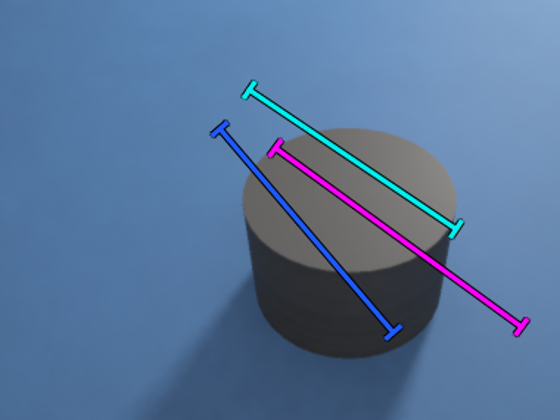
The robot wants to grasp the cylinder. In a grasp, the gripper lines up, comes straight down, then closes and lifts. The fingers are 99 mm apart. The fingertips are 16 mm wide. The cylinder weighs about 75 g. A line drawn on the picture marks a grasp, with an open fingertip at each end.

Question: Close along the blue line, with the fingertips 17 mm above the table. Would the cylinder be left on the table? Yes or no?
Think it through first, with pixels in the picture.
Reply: Open fingertips: (219, 128) and (393, 332)
Way in: clear.
The fingers overlap it by 19 mm from their tips.
Width at the pads: 54 mm
Once gripped, the pads press on it head-on.
Weight: about 75 g
Center of mass: (348, 238), 8 mm horizontally from the middle of where it's gripped
The pads can hold that.
Answer: No
